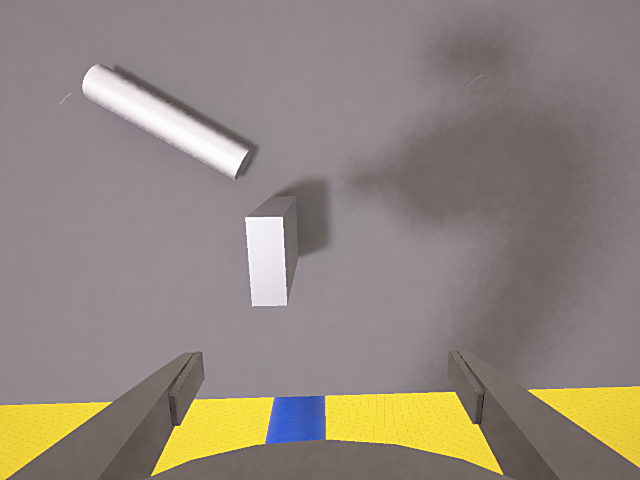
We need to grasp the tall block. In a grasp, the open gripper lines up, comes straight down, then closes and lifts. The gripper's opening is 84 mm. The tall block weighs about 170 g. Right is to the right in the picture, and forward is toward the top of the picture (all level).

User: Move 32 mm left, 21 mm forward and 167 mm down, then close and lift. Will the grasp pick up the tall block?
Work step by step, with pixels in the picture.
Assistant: Open fingertips: [229, 218] and [337, 217]
Their height above the table: 75 mm
Way in: clear.
The fingers overlap it by 42 mm from their tips.
Width at the pads: 26 mm
Once gripped, the pads press on it head-on.
Weight: about 170 g
Center of mass: [277, 242], 24 mm horizontally from the middle of where it's gripped
The pads can hold that.
Answer: Yes
